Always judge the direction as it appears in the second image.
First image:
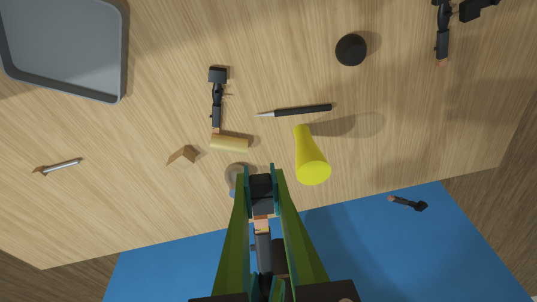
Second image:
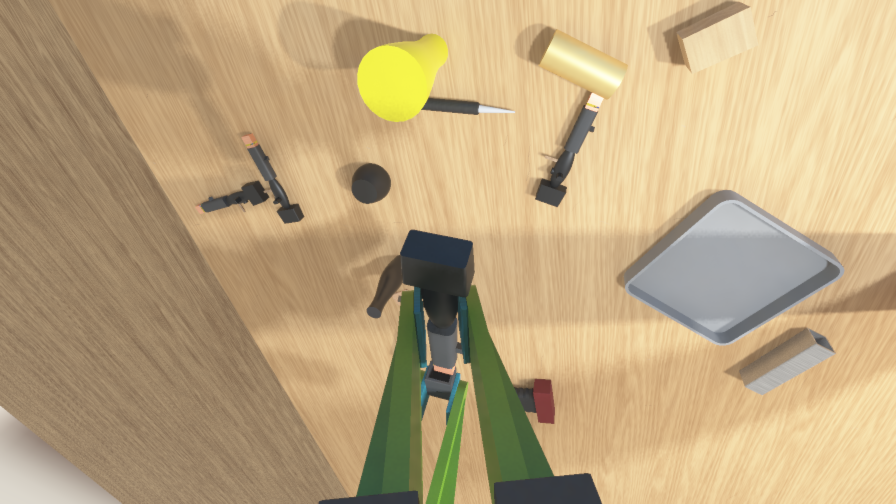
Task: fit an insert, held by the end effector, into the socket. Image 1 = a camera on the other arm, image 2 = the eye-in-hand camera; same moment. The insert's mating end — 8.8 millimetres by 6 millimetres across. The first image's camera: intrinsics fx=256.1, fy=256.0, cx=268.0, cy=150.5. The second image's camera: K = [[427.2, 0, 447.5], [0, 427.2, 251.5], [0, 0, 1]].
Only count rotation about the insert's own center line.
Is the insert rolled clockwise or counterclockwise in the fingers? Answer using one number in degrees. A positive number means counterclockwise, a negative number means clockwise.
-20
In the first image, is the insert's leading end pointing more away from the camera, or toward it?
toward
